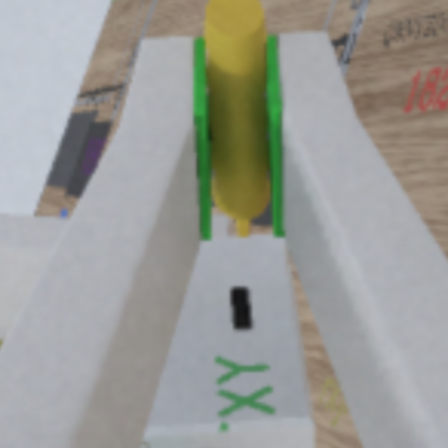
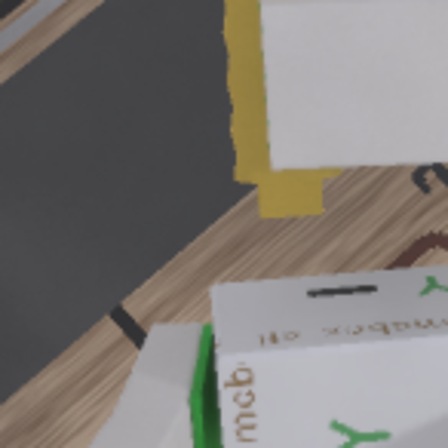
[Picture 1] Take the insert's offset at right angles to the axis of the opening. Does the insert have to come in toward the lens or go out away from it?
in
